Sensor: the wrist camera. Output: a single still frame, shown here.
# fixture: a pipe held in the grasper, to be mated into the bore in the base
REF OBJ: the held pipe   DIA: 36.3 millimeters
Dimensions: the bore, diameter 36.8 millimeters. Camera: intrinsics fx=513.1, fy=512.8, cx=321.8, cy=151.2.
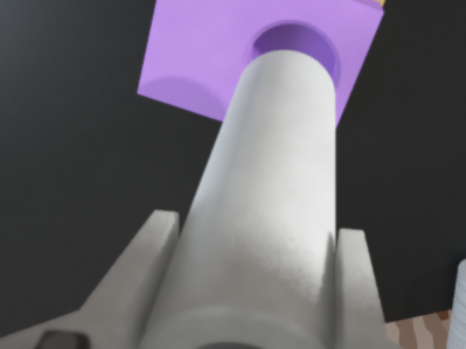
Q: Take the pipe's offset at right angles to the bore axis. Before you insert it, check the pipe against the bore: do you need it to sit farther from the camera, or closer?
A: Closer

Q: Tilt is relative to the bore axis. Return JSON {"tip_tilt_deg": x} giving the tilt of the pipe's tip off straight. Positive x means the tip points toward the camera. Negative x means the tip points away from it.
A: {"tip_tilt_deg": 5}
